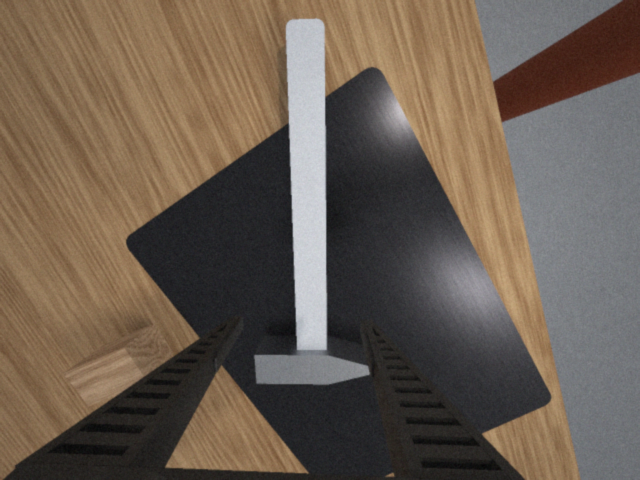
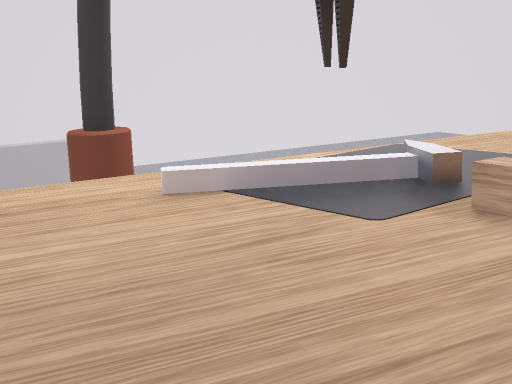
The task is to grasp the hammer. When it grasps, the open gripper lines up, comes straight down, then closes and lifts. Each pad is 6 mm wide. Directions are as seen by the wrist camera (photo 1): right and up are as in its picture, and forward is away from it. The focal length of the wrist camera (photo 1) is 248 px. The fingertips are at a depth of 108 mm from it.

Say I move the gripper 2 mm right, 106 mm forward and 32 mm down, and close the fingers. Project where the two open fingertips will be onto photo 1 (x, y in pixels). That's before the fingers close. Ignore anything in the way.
[283, 318] and [342, 320]

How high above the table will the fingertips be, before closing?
6 mm

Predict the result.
It's held firmly, and lifts cleanly.

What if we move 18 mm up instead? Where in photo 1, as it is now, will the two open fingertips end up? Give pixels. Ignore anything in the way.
[243, 280] and [360, 282]

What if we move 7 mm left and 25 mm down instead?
[226, 378] and [343, 382]
